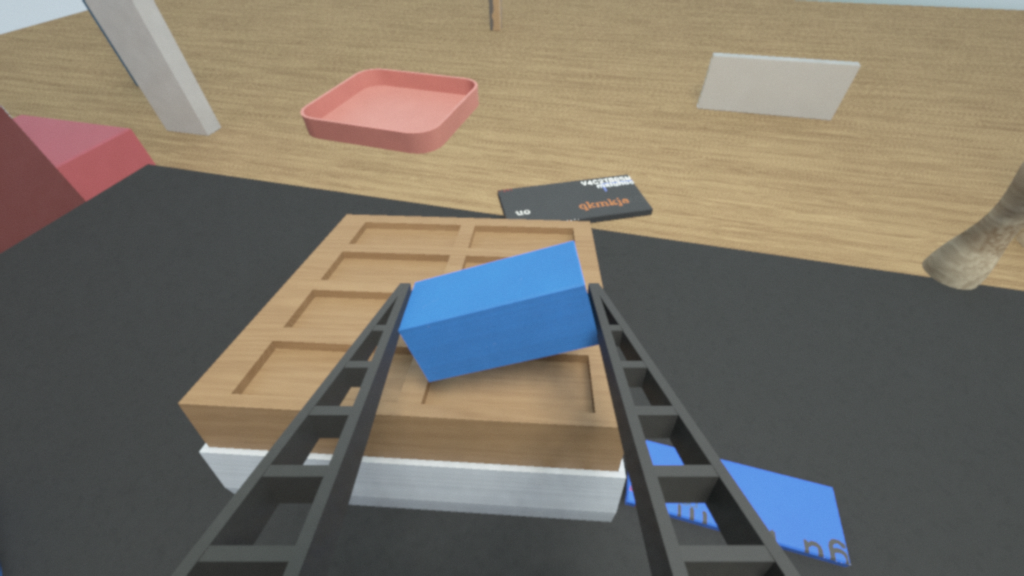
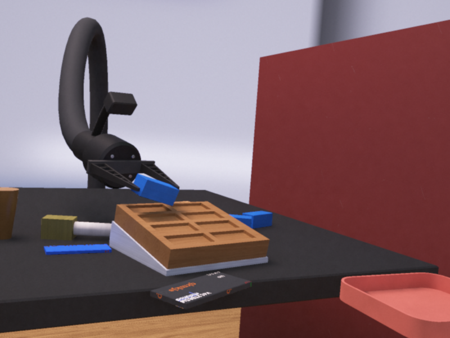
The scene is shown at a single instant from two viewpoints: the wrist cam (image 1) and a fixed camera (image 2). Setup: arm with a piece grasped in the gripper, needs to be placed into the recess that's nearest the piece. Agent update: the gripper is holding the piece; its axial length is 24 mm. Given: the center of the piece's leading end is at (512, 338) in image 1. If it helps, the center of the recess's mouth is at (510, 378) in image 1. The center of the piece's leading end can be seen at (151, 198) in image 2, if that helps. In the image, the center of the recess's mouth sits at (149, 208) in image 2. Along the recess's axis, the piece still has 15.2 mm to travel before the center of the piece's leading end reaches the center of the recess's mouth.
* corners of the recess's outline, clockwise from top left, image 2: (125, 205), (162, 204), (172, 210), (134, 212)
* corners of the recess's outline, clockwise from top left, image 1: (437, 348), (588, 355), (595, 413), (421, 403)

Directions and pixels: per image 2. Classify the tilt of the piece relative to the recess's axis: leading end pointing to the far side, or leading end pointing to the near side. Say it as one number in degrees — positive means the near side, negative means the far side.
9

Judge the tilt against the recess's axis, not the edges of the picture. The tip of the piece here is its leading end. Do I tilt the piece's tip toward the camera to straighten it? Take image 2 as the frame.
No.
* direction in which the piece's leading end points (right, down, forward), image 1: [0.29, 0.79, 0.54]
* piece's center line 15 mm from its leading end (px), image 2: (156, 187)

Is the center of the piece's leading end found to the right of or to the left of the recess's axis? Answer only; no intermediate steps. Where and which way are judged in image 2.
right

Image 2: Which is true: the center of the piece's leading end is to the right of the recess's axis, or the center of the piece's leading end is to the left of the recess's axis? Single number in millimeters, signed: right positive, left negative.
1.4
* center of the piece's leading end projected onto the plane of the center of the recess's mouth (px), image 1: (512, 370)
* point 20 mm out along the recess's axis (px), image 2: (151, 193)

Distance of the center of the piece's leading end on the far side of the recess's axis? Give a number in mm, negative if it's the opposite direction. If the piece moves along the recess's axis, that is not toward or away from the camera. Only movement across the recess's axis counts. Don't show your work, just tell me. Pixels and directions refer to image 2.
-3.3
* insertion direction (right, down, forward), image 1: [0.00, 0.82, 0.58]

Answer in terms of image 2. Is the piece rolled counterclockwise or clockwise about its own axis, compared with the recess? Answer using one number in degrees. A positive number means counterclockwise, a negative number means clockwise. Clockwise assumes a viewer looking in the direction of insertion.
4
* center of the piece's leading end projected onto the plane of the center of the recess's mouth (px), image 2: (149, 209)

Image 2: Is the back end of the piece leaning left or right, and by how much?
Right, 14°

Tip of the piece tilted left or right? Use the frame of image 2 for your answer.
Left
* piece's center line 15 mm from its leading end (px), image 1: (498, 304)
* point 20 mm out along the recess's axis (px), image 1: (509, 334)

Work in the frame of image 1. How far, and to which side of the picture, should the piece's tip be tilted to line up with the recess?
17° to the left
